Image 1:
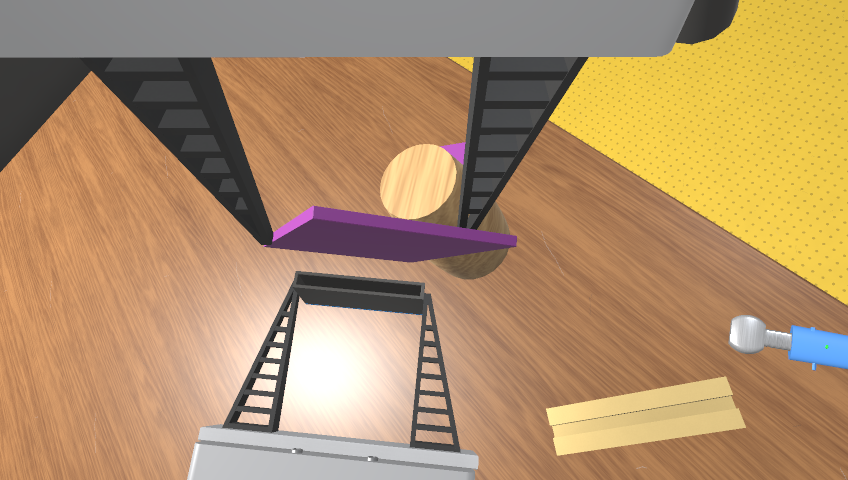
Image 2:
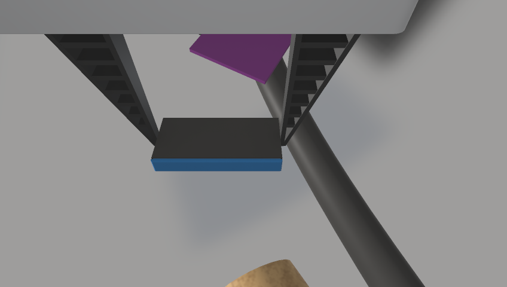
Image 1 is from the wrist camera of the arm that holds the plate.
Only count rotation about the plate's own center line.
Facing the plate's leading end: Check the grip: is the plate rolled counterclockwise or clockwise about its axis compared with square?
Counterclockwise
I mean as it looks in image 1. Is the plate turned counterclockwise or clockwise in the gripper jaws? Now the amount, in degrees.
Clockwise, 4 deg
